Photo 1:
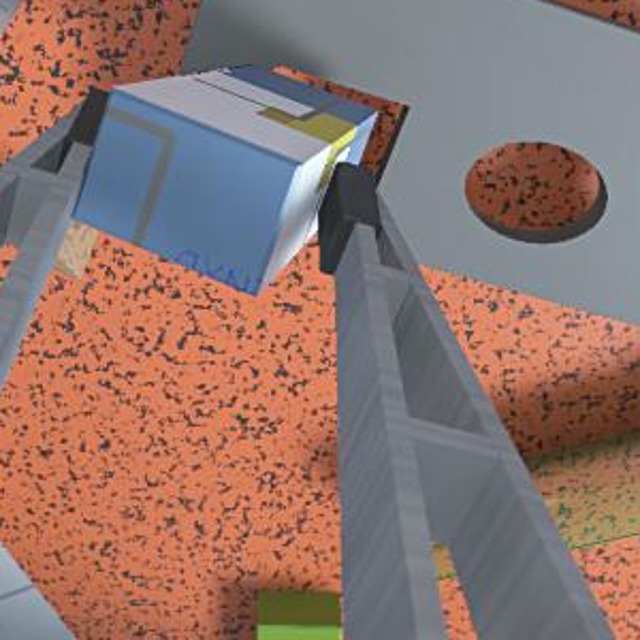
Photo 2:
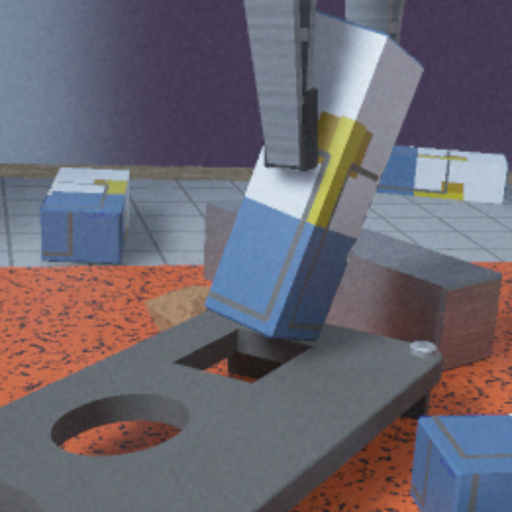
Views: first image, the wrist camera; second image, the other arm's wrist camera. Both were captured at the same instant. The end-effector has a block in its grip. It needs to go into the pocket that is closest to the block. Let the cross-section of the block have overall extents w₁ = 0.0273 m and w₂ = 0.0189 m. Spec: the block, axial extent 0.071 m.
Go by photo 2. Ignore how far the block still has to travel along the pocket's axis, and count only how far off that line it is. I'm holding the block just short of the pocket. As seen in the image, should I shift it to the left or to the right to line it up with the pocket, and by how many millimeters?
To the left, 3.7 mm
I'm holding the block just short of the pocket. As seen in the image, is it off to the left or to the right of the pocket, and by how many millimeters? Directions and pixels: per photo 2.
To the right, 3.7 mm
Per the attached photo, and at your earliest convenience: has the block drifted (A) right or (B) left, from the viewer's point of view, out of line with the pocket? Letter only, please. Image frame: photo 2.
A
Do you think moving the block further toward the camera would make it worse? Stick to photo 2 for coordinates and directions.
No
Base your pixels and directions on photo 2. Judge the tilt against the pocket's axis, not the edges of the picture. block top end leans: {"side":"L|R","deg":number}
{"side":"R","deg":18}
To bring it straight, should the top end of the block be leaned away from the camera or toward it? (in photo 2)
Lean it 11 degrees toward the camera.
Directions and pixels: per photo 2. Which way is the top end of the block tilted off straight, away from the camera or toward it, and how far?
Away from the camera, 11 degrees
